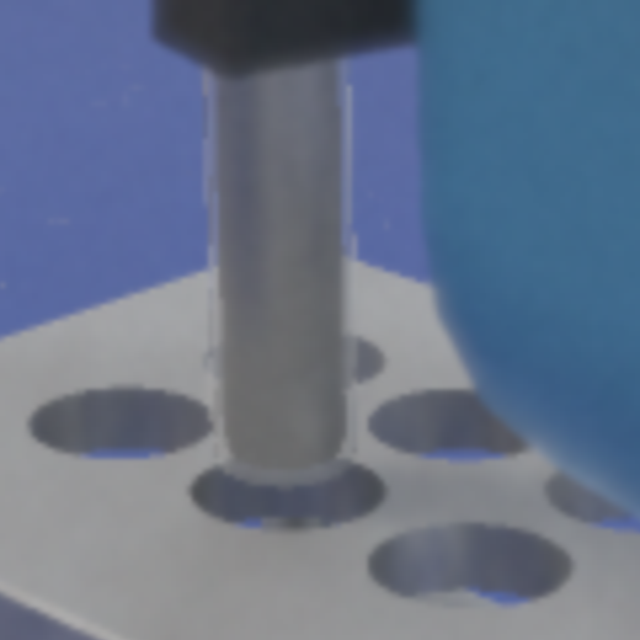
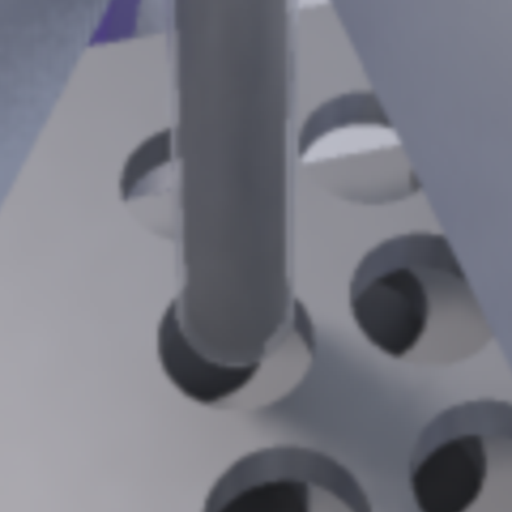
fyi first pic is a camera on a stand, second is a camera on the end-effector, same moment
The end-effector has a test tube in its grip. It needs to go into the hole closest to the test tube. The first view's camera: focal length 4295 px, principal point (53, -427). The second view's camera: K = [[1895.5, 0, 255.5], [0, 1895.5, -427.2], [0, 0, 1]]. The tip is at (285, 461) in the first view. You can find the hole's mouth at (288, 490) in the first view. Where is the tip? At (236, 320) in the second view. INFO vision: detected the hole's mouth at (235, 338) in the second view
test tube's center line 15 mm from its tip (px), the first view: (280, 218)
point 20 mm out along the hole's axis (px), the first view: (282, 166)
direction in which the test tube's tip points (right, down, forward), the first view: [0.03, 0.98, 0.19]
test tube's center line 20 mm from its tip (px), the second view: (233, 133)
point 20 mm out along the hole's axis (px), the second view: (234, 154)
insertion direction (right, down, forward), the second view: [0.00, 0.84, 0.54]
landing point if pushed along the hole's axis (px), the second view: (236, 334)
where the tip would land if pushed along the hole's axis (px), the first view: (285, 488)
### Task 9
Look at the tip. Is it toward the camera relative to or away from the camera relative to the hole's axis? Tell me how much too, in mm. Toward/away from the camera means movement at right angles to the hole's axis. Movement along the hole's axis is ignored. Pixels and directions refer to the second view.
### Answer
0 mm
